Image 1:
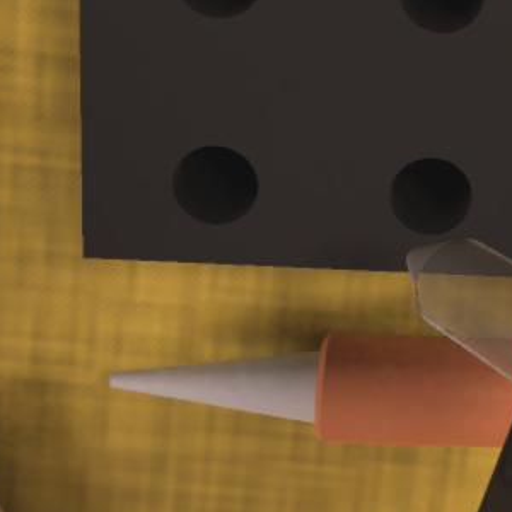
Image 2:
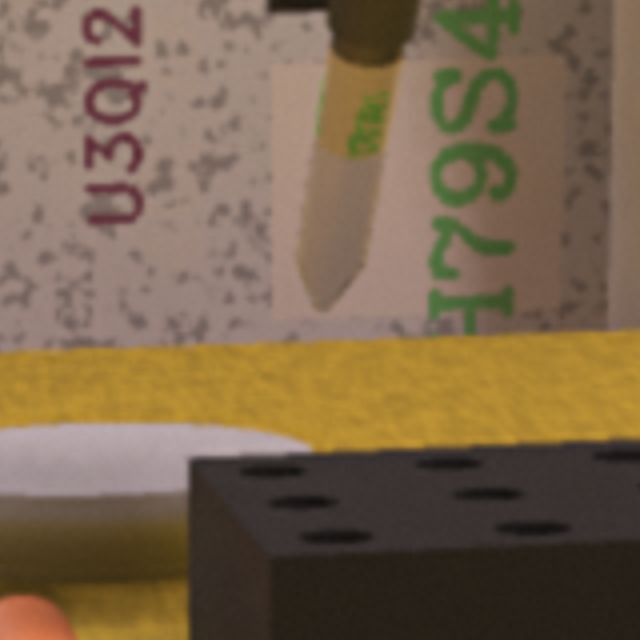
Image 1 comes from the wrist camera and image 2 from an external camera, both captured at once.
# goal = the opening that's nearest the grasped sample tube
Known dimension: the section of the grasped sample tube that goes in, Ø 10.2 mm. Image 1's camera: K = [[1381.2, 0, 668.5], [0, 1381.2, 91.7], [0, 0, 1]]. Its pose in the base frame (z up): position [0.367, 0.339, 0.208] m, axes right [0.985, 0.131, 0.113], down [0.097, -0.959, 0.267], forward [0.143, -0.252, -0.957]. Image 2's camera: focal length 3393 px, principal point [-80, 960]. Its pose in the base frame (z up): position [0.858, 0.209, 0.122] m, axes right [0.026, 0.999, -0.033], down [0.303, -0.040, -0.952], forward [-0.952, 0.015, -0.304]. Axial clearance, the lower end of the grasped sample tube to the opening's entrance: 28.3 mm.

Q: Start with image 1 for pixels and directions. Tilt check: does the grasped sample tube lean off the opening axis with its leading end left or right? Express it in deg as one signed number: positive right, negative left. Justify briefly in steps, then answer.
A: Leading end at [416, 258]
20 mm back along its center line: [511, 318]
If it were straight, that would be at [403, 335]
The difference has a component of 104.1 px right
At about 10.04 px/mm, that's 104.1 / 10.04 = 10.4 mm
Its tail end leans asin(10.4 / 20) = 31° that way, so its leading end points left
Answer: -31
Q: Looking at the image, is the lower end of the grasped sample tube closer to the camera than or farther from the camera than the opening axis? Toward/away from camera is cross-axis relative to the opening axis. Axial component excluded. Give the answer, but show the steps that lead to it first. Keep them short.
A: Image 1: leading end at [416, 258], opening at [431, 196]
Image 2: leading end at [321, 307], opening at [302, 502]
Let g be the gap along the axis, d the offset away from image 1's camera, and s the offset to the right in image 1
s ≈ -0.6 mm
In image 1 it looks 7.1 mm out along the axis: 0.34 g + 0.94 d = 7.1
In image 2 it looks 28.0 mm out along the axis: 0.98 g - 0.01 d - 0.18 s = 28.0
Solving: g = 28.4 mm, d = -2.7 mm
Answer: Closer
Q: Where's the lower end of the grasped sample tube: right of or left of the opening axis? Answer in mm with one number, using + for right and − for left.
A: -0.6
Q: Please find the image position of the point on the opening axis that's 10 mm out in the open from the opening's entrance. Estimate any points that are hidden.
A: [426, 223]
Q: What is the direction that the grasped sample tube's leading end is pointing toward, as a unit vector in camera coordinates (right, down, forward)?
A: [-0.62, -0.21, 0.75]
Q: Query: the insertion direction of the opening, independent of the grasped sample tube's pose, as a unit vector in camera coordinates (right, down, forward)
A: [-0.11, -0.27, 0.96]
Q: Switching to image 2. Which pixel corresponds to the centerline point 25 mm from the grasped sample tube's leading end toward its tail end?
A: [346, 164]
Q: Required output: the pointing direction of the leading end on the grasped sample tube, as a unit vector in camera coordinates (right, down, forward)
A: [-0.05, 0.65, 0.76]
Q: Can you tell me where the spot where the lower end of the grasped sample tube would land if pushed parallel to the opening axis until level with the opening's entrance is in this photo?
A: [320, 501]
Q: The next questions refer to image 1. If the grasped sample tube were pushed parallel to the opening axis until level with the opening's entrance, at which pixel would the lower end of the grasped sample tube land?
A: [429, 176]
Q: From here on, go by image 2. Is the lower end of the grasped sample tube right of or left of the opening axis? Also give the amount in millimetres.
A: 2.7 mm right
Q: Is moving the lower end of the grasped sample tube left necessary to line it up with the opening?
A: Yes
